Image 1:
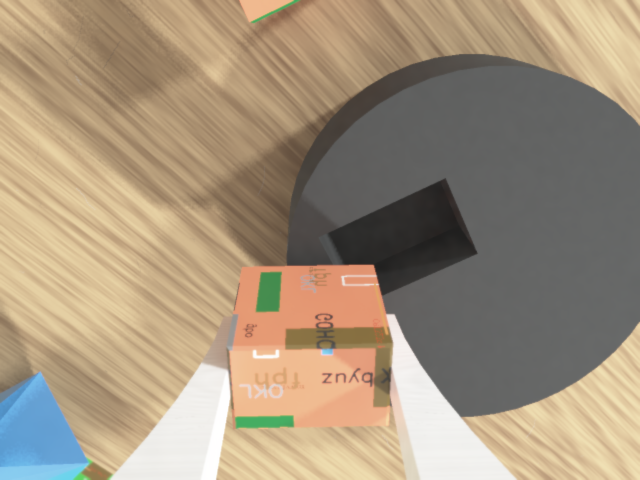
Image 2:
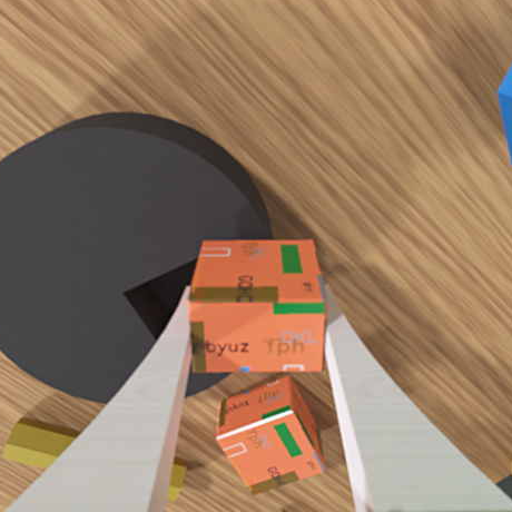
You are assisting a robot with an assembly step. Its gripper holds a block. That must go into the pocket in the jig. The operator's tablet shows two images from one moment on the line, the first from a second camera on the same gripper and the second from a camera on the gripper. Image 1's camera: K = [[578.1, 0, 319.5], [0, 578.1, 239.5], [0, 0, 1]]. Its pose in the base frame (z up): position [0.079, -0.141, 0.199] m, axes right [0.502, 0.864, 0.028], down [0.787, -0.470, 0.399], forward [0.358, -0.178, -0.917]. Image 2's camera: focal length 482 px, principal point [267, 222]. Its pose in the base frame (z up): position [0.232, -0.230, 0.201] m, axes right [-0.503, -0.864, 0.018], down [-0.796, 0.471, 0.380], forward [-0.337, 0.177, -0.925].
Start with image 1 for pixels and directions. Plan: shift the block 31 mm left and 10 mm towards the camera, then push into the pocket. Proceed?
Not yet. That move goes the wrong way. Roll the block 26.3 degrees counterclockwise, as seen from its back end. Move the block 31 mm right and 10 mm towards the camera. Then guide it straight in.
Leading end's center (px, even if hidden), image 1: [308, 300]
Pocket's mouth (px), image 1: [398, 245]
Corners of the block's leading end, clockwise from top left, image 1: [245, 268], [370, 266], [367, 331], [249, 333]
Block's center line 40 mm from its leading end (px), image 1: [310, 380]
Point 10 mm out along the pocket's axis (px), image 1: [404, 259]
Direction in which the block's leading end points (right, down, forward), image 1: [-0.03, -0.41, 0.91]
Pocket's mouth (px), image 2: [187, 298]
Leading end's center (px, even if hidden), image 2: [258, 270]
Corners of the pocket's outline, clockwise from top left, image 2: [122, 292], [217, 248], [250, 305], [159, 345]
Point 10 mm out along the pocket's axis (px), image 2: [183, 312]
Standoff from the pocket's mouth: 6 mm
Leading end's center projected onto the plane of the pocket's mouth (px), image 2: [258, 263]
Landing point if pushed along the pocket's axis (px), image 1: [308, 291]
